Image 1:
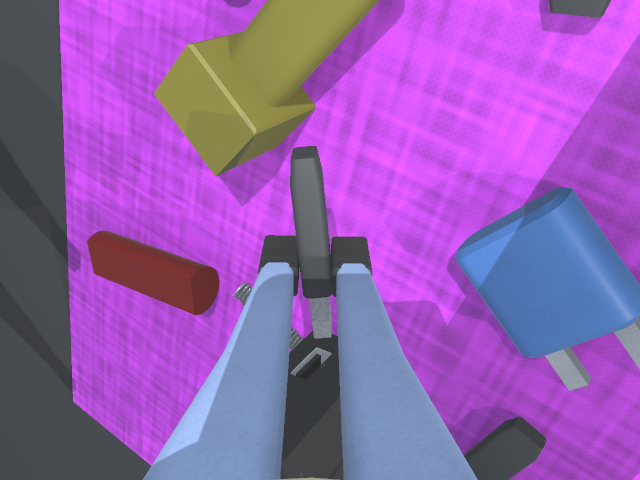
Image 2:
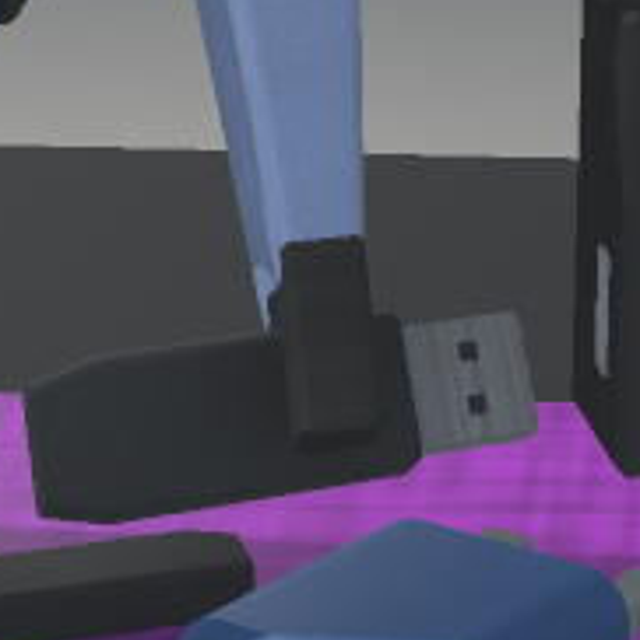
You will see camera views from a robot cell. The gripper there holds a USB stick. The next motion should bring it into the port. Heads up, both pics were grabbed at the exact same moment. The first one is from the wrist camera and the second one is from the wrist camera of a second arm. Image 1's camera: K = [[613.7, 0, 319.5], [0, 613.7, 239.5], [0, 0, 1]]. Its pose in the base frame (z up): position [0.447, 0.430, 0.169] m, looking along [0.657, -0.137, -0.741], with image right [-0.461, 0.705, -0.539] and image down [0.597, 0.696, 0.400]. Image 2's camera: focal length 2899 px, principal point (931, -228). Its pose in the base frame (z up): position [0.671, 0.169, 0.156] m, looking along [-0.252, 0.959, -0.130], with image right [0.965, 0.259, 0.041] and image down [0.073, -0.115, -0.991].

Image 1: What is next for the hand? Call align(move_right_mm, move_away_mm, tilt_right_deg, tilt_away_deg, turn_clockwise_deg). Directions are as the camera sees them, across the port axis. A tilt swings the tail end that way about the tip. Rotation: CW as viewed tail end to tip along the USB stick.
align(-3.2, -5.1, 5, -6, 33)

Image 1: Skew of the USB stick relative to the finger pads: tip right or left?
Right
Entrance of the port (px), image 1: (311, 363)
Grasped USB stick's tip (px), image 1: (322, 326)
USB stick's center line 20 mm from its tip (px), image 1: (315, 256)
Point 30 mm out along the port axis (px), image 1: (308, 262)
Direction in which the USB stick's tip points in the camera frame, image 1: [0.10, 0.92, 0.37]
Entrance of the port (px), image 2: (602, 309)
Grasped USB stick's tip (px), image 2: (523, 374)
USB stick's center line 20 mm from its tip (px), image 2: (321, 406)
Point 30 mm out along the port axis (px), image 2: (293, 330)
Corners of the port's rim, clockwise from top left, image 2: (598, 241), (609, 256), (606, 378), (595, 362)
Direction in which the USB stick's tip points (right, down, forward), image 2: [0.90, -0.06, 0.44]
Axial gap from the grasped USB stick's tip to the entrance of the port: 7.8 mm
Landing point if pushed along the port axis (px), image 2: (601, 368)
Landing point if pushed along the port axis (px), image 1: (323, 350)
